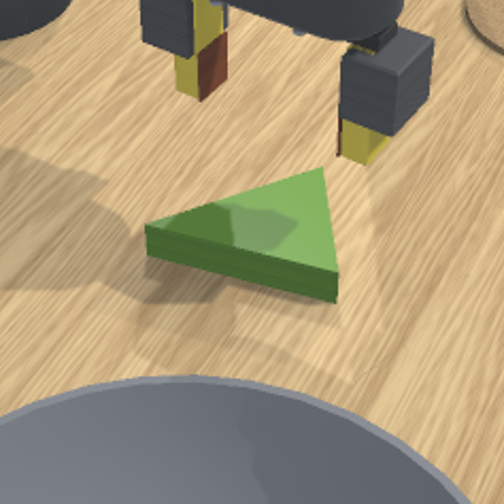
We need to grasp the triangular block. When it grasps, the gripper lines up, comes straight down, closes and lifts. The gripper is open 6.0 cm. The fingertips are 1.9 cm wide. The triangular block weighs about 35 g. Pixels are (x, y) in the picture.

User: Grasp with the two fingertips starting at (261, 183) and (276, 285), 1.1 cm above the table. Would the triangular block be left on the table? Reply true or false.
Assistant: false
